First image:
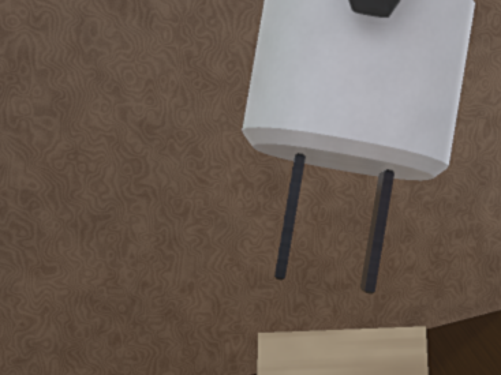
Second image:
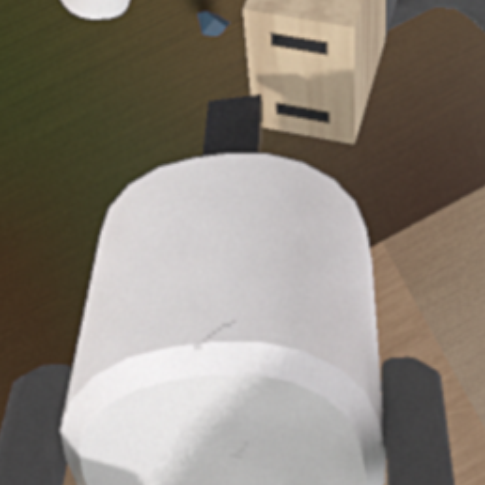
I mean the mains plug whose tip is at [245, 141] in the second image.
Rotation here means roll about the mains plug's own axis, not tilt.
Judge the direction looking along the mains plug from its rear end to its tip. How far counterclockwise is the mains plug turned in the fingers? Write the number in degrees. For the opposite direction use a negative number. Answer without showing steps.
+8
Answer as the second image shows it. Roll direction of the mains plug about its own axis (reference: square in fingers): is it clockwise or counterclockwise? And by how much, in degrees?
counterclockwise, 8°
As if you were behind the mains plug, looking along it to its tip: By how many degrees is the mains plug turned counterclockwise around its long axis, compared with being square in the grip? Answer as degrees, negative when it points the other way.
+8
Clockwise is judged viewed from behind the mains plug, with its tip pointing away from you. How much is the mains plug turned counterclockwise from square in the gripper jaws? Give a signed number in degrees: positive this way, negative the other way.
+8
